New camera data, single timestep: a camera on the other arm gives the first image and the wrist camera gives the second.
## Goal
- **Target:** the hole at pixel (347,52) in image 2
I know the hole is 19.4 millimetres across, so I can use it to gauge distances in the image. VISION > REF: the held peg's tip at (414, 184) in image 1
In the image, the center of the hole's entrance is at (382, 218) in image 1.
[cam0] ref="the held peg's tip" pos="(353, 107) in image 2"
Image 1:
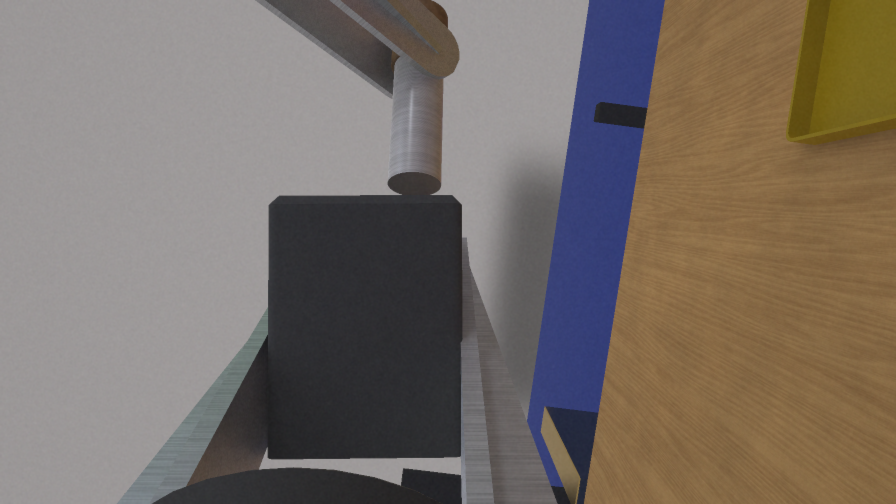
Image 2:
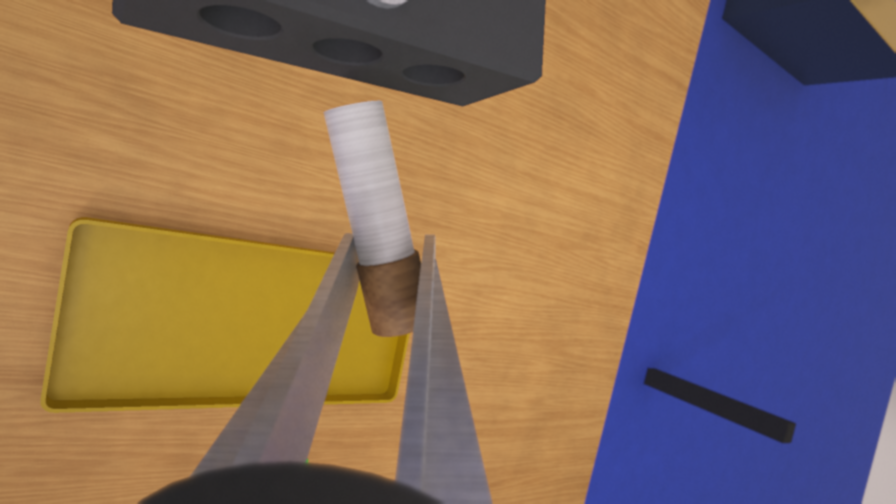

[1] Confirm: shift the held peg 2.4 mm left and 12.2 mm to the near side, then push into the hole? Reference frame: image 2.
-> No. Swing the held peg's back end 16 degrees left and 9 degrees to the near side, pivoting on its tip. Then make that move, and push it straight in.
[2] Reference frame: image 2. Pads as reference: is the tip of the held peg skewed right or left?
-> left
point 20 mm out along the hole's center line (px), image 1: (382, 158)
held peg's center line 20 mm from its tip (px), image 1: (416, 134)
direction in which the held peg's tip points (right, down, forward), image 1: [-0.01, 0.94, -0.34]
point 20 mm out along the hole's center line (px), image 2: (344, 122)
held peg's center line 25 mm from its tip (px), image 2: (371, 186)
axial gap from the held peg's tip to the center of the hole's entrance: 12.2 mm
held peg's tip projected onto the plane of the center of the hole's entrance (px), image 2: (355, 67)
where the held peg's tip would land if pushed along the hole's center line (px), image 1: (414, 220)
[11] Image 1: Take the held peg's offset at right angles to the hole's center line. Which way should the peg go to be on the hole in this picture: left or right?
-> left
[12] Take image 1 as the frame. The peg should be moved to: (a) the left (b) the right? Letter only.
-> a
